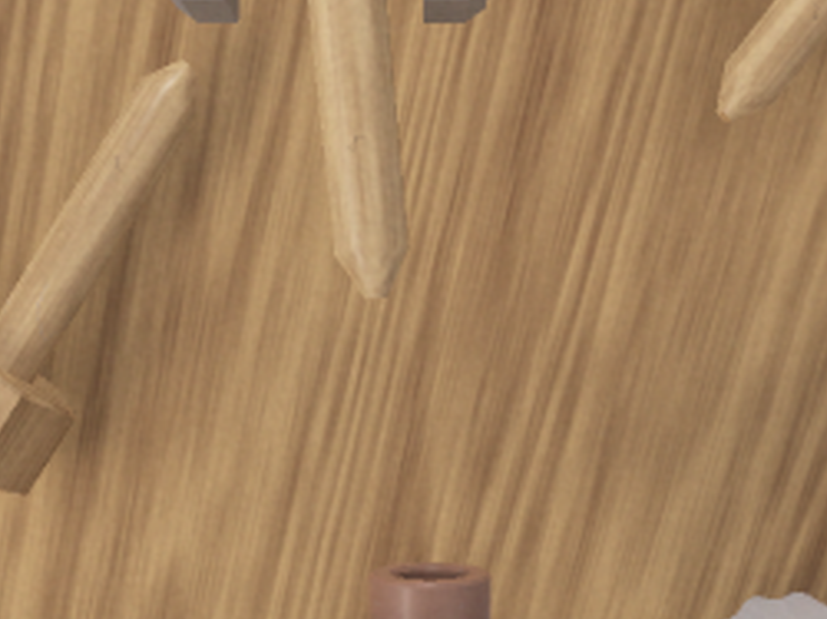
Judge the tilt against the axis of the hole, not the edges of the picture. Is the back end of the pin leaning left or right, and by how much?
Left, 5°
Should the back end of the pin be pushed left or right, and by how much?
Right, 5°
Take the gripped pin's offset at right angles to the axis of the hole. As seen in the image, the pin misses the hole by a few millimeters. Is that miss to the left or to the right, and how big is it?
To the left, 5.4 mm
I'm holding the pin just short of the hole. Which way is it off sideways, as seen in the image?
Left.
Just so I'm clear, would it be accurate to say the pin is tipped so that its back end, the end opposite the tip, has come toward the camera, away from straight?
No
